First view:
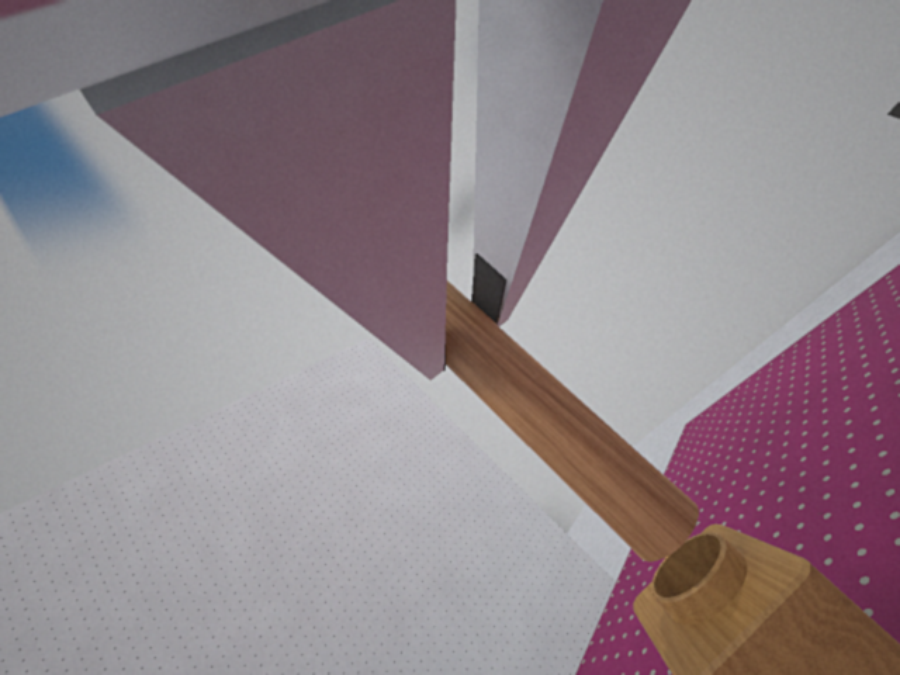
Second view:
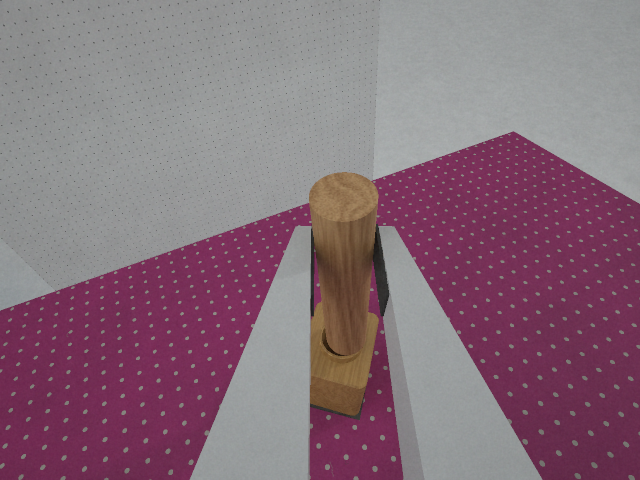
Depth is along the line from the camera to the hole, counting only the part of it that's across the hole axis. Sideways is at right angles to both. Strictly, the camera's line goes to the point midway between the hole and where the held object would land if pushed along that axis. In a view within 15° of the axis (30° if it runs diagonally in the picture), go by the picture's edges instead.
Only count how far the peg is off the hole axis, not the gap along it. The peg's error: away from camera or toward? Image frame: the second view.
Toward the camera.
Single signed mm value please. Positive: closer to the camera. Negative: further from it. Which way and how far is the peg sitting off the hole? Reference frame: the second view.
4.1
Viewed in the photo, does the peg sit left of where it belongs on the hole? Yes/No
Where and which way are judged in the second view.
No
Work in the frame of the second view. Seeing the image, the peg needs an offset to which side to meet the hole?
The left
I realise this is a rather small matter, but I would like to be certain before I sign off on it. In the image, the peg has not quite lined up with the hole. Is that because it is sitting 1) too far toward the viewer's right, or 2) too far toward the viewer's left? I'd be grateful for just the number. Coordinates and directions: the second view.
1
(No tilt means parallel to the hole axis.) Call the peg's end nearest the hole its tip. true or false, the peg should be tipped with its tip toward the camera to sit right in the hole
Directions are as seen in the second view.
true
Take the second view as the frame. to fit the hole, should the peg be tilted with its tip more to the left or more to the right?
left
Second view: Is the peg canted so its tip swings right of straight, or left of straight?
Right
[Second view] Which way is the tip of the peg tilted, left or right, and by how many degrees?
Right, 3 degrees
